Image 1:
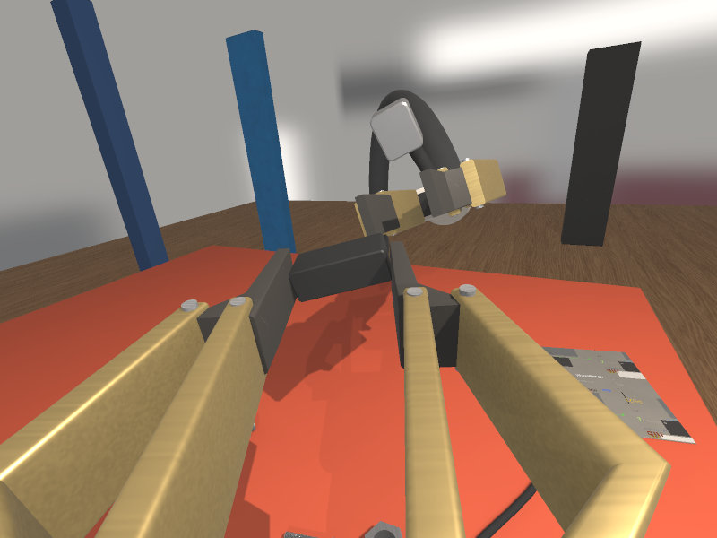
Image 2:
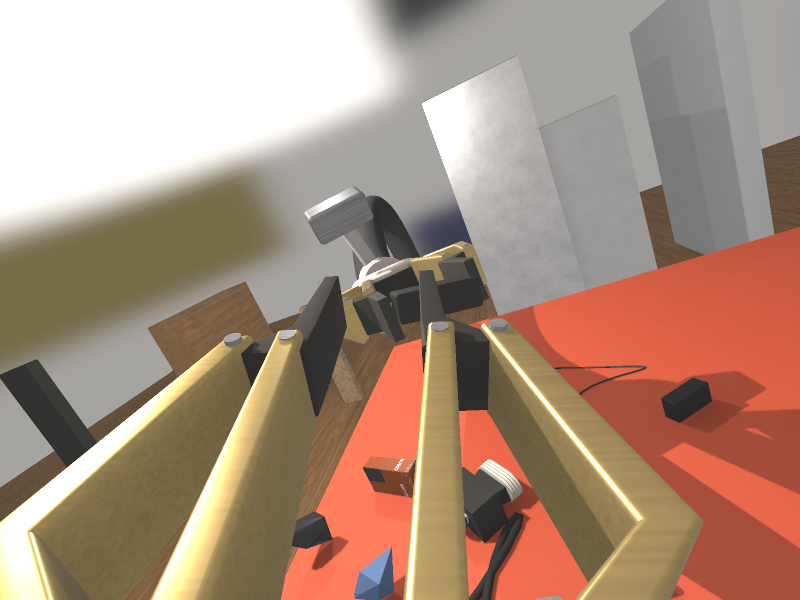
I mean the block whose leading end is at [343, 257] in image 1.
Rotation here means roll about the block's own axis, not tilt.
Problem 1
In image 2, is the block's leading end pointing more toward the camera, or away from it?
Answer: toward

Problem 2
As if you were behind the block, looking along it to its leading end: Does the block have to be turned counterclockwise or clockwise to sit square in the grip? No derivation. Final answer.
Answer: clockwise

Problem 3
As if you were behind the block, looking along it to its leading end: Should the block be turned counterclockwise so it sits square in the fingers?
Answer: no

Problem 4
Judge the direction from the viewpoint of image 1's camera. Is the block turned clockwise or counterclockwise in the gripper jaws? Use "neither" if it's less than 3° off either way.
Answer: counterclockwise
